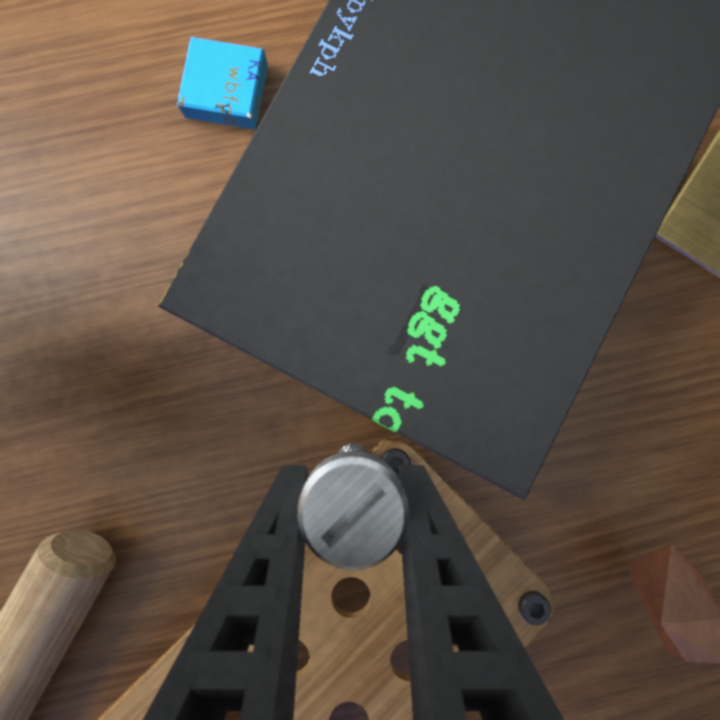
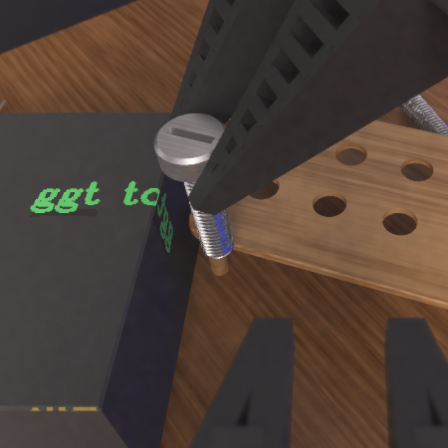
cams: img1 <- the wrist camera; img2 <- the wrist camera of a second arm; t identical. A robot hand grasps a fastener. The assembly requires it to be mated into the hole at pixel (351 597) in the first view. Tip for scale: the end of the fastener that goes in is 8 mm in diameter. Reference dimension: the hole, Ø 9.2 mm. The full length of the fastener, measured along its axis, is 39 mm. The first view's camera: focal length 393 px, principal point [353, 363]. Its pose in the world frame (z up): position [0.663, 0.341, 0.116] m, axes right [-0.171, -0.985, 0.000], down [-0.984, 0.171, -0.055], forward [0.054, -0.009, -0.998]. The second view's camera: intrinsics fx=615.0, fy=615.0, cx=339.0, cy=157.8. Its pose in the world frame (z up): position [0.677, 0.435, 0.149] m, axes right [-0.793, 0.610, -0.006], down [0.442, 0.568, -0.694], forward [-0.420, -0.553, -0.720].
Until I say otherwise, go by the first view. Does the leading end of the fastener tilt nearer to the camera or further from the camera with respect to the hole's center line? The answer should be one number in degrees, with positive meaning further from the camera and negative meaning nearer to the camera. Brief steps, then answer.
If it were straight, the fastener would be seen about 11° from end-on
It's seen about 11° from end-on
Its tail end leans 11 - 11 = 0°
=> 0

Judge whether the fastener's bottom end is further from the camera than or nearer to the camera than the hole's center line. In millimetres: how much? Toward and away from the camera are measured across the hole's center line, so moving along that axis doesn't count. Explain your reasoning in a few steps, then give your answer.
The first view: leading end at [352, 460], hole at [351, 597]
The second view: leading end at [218, 246], hole at [329, 203]
Let g be the gap along the axis, d the offset away from the first view's camera, and s the offset to the right in the first view
s ≈ 0.1 mm
In the first view it looks -27.4 mm out along the axis: 0.46 g + 0.89 d = -27.4
In the second view it looks -28.1 mm across the axis (right is positive): 0.9 d - 0.43 s = -28.1
Solving: g = 0.8 mm, d = -31.2 mm
=> Nearer, 31.2 mm
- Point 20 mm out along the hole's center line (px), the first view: [350, 658]
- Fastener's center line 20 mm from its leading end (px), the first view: [353, 481]
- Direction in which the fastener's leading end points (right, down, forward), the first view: [0.00, 0.06, 1.00]
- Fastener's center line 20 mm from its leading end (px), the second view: [205, 194]
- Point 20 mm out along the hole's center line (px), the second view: [328, 150]
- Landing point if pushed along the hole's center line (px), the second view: [218, 247]
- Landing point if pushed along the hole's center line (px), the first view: [352, 460]

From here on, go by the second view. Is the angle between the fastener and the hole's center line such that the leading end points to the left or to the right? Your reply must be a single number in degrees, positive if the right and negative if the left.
0

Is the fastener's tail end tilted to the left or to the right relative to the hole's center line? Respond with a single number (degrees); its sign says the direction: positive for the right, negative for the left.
0
